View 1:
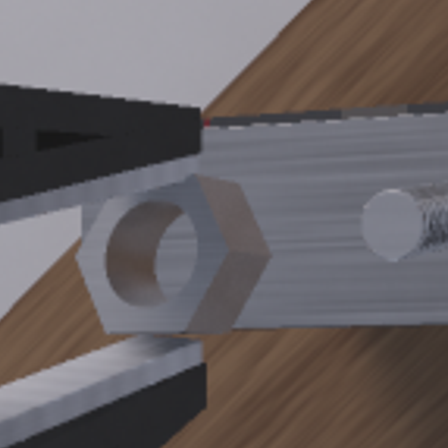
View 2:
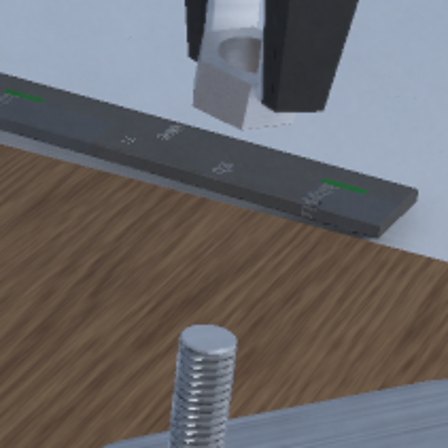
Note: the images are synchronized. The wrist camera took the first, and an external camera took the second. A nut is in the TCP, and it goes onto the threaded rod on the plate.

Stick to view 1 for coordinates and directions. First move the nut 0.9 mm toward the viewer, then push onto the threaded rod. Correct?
Not yet. Tilt the nut's back end 10° toward the bottom of the picture, pivoting on its leading end. Then make that move, and slide it straight on.
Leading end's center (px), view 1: (199, 258)
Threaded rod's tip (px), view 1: (391, 225)
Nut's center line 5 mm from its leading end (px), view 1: (164, 254)
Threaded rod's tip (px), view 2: (208, 337)
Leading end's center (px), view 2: (242, 101)
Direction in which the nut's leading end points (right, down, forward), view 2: [-0.17, 0.78, 0.60]
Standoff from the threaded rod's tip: 33.9 mm
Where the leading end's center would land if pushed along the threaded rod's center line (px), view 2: (214, 336)
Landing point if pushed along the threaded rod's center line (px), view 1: (384, 224)
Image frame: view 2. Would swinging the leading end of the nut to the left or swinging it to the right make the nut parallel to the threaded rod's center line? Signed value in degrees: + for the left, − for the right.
-5
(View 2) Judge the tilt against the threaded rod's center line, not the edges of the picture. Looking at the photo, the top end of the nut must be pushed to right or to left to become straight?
left
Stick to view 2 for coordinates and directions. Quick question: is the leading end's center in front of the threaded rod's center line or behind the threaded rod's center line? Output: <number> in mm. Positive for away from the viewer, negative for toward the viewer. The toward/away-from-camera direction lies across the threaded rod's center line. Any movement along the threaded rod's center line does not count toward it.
0.4
